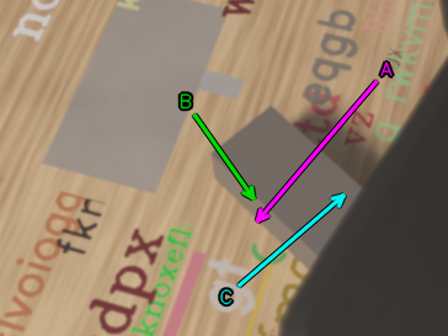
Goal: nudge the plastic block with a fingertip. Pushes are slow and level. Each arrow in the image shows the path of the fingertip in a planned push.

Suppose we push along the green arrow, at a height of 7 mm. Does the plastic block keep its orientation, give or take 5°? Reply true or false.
false
